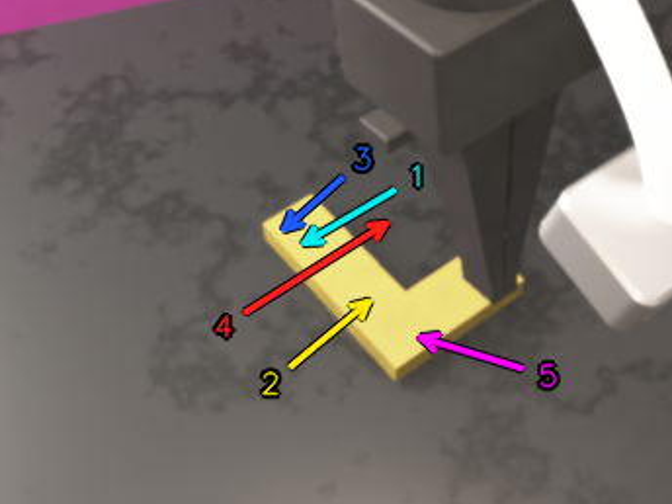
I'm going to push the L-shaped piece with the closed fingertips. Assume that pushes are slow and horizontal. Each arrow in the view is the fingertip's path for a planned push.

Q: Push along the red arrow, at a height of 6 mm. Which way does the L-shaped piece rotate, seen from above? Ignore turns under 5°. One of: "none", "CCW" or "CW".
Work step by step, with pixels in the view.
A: The push goes from (245, 312) to (386, 223).
In the view, it goes mostly right.
The center of mass is at (387, 286).
The push's line passes above the center of mass.
Pushing right, above the center of mass, turns it clockwise.
Answer: CW
